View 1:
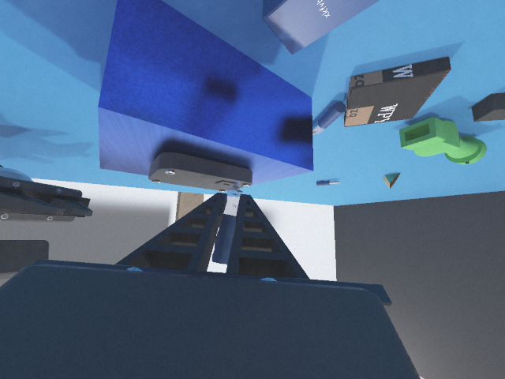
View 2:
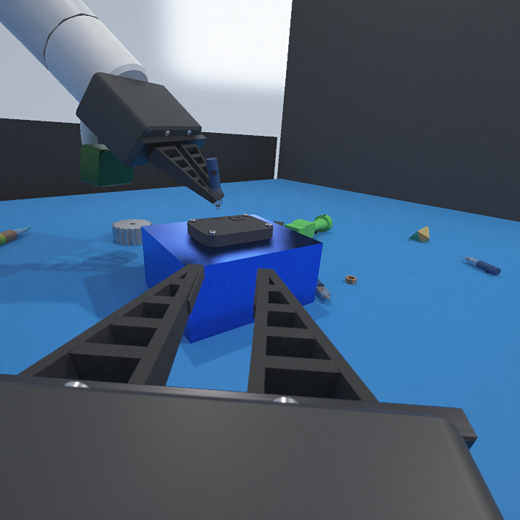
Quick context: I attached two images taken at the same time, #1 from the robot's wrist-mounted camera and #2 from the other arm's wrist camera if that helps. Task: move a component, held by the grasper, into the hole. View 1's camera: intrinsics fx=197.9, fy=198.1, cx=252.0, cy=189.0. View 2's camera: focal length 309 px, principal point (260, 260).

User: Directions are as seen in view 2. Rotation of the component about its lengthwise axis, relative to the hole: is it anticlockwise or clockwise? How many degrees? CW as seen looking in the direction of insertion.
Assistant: Unclear from this view: probably between 53° clockwise and 7° clockwise. I'd look again from closer, or from another side.
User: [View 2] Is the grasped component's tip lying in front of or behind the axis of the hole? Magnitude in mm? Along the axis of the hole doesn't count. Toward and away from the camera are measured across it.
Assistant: behind, 16.9 mm
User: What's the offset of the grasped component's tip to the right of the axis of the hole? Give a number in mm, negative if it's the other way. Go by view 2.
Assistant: -16.4
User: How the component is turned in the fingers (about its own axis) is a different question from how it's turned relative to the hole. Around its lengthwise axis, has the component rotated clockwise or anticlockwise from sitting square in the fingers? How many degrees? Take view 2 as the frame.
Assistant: Hard to tell from this view: somewhere between 15° anticlockwise and 62° anticlockwise. I'd look again from closer, or from another side.
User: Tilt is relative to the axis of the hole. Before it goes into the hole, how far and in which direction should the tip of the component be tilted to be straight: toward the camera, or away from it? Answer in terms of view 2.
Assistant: 6° toward the camera
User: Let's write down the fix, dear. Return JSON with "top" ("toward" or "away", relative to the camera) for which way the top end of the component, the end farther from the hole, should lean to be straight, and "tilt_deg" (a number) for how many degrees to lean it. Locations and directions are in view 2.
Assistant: {"top": "away", "tilt_deg": 6}
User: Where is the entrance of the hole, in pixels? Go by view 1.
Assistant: (226, 184)
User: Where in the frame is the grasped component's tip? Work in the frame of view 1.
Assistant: (237, 180)
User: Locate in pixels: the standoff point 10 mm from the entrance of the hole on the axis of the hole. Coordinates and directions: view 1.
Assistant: (225, 199)
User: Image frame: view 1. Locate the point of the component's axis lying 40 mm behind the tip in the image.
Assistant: (221, 254)
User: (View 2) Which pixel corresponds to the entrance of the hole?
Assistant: (237, 217)
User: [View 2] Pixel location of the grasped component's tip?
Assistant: (218, 209)
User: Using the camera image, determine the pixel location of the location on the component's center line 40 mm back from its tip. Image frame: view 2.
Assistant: (211, 163)
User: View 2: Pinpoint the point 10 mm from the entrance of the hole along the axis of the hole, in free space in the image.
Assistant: (237, 205)
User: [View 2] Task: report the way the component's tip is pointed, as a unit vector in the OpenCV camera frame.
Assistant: [0.07, 0.88, 0.48]
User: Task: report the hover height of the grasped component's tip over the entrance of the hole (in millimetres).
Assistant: 2.2 mm
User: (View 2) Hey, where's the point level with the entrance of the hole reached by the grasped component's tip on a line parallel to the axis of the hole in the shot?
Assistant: (218, 212)
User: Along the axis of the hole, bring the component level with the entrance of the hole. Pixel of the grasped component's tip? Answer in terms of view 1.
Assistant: (237, 177)
